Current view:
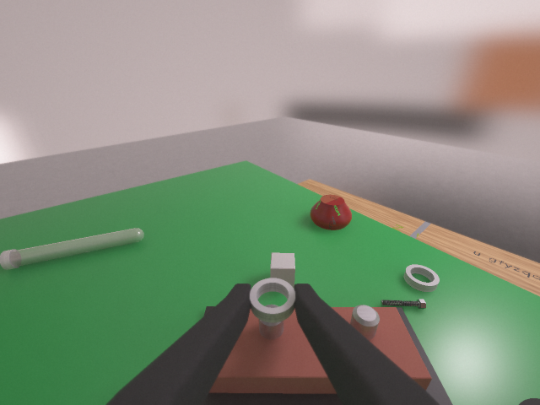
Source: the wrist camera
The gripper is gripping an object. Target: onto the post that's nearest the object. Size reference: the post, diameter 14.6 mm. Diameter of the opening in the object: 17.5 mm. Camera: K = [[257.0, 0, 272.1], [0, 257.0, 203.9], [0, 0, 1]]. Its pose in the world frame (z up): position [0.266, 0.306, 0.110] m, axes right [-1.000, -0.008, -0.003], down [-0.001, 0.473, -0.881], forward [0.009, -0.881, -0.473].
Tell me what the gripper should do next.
It's lined up and straight, so slide it straight on.

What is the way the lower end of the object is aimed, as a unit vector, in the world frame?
[0.00, 0.00, -1.00]

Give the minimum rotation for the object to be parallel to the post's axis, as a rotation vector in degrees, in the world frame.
[0, 0, 0]

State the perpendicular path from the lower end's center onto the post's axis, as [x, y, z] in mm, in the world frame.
[0.8, -0.2, 0.0]
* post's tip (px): (271, 312)
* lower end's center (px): (272, 303)
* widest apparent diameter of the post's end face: 19 px
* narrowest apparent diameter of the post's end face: 16 px
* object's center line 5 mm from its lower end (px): (272, 297)
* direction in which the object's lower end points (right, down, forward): [0.00, 0.88, 0.47]
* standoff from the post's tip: 7.4 mm
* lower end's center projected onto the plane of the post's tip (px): (272, 312)
